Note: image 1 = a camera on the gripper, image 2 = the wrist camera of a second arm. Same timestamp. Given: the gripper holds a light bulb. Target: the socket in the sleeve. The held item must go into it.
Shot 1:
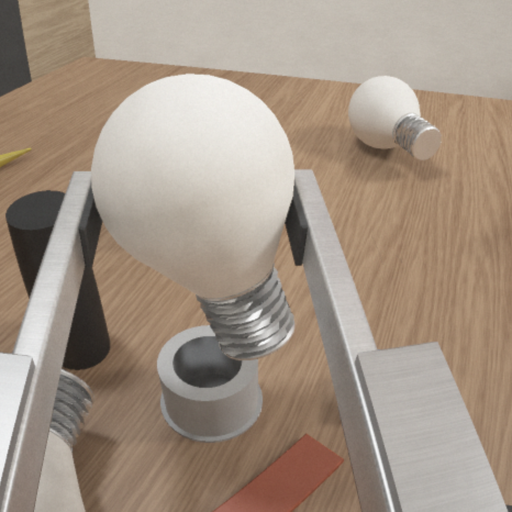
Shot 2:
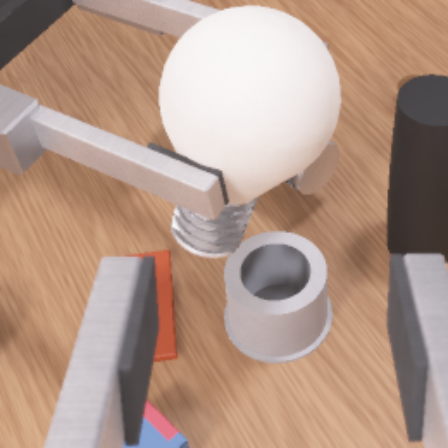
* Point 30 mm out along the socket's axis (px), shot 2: (271, 218)
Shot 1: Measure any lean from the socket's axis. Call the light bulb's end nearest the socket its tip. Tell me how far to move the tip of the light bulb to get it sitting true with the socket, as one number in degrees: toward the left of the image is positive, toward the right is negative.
16°
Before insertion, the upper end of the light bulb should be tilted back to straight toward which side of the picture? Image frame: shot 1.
Right
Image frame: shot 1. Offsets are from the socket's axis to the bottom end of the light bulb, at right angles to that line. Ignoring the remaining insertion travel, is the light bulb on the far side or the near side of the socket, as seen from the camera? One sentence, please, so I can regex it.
It is on the near side.
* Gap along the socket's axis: 31.0 mm
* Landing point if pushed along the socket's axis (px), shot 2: (213, 287)
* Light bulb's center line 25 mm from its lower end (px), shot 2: (223, 178)
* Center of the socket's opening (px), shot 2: (275, 271)
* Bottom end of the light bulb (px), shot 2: (205, 233)
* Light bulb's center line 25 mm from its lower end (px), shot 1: (232, 274)
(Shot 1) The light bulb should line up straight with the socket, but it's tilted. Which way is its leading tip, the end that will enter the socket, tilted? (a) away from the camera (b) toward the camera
b
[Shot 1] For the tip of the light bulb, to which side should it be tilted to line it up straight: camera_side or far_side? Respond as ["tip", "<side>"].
["tip", "far_side"]
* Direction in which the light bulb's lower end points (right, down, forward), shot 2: [-0.28, 0.79, 0.54]
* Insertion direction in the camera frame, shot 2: [0.03, 0.74, 0.67]
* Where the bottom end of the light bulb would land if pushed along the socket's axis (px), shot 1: (257, 389)
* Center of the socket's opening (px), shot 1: (207, 360)
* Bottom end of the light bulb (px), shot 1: (258, 335)
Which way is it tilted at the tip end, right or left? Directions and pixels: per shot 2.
left
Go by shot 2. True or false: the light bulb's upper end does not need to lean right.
true
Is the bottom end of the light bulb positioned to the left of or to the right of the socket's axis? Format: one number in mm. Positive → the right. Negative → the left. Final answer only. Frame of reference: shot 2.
-23.3
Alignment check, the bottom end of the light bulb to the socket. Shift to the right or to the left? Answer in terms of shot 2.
Right
